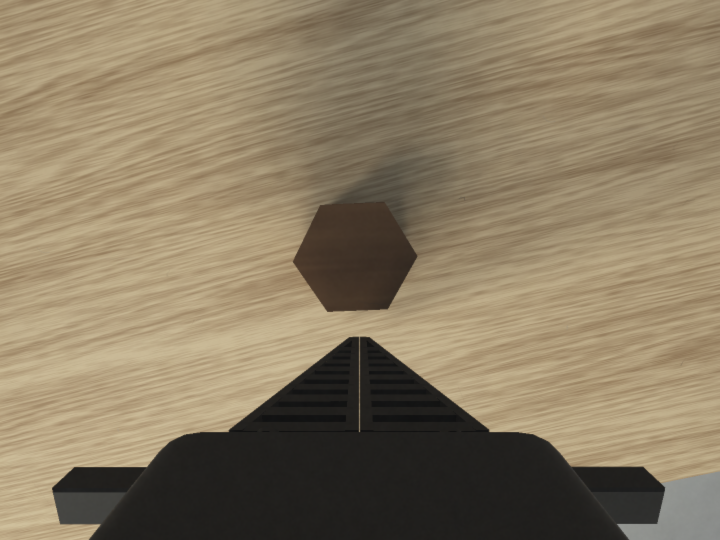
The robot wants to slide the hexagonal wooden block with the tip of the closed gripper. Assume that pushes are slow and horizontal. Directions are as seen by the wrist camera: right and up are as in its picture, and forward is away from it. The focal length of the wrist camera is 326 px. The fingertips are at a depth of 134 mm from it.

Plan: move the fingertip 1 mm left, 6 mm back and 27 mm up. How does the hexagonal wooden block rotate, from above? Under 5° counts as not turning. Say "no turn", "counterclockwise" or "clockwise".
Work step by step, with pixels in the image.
The push goes from (359, 345) to (356, 279).
In the image, it goes mostly up.
The center of mass is at (355, 252).
The push's line passes through the center of mass.
Pushing up, through the center of mass, slides it with almost no turn.
Answer: no turn

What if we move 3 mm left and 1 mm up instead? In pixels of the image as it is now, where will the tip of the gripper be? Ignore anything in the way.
(351, 342)
